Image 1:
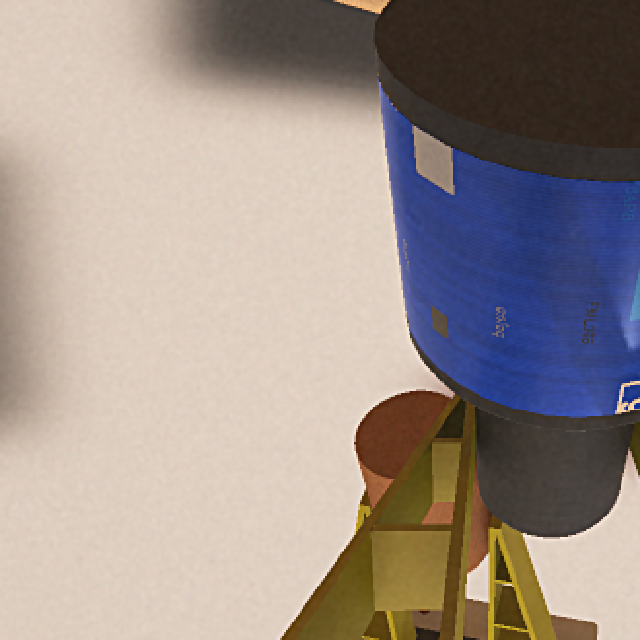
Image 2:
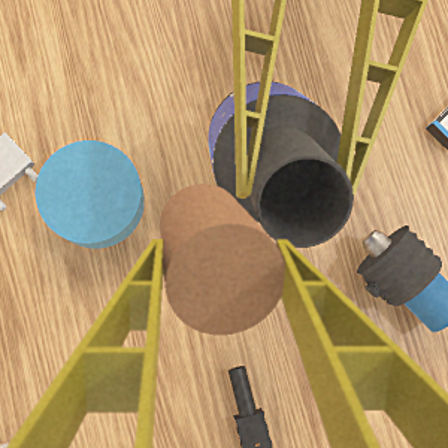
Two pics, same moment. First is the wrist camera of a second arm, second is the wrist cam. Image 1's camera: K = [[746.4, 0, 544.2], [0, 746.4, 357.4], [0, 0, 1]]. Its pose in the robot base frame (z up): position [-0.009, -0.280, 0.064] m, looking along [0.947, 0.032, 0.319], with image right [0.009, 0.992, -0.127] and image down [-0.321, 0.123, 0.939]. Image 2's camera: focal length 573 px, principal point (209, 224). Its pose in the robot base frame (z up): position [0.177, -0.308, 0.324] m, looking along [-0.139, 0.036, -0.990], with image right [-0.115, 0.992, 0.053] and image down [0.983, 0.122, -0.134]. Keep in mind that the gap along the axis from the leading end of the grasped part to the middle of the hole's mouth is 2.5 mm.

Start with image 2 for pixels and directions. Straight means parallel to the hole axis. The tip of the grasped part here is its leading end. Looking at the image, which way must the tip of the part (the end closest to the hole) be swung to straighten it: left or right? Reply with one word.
right
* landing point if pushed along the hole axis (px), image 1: (410, 426)
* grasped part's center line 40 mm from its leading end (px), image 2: (224, 276)
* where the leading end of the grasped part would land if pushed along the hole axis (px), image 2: (201, 221)
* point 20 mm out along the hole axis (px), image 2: (318, 224)
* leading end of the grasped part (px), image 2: (201, 223)
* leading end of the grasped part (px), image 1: (411, 432)
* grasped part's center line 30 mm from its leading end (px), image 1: (432, 504)
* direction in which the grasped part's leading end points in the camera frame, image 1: [-0.06, -0.71, -0.71]
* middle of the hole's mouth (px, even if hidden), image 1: (548, 474)
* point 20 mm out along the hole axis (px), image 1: (544, 520)
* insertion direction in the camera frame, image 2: [-0.05, -0.35, 0.93]
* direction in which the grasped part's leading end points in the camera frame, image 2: [-0.16, -0.34, 0.93]
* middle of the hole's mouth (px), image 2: (305, 202)
